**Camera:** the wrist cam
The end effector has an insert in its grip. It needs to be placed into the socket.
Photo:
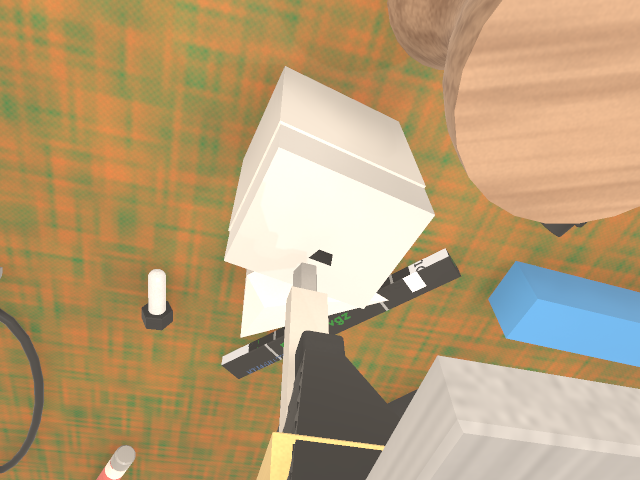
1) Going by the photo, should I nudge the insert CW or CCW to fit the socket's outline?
Nudge it 9° CW.
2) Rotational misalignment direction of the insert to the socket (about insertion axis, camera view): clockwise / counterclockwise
counterclockwise
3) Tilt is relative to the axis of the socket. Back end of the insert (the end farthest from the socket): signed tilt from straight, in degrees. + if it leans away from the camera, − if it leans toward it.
2°
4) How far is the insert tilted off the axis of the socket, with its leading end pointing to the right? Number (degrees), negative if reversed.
1
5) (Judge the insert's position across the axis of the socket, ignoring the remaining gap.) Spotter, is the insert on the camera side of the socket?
Yes
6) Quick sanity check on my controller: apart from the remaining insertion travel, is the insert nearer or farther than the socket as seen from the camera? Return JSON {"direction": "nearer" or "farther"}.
{"direction": "nearer"}
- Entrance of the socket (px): (322, 257)
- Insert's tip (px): (307, 268)
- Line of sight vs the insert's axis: 42°
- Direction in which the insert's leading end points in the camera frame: [-0.01, -0.63, 0.78]
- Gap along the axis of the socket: 6.6 mm
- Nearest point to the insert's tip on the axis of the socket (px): (323, 270)
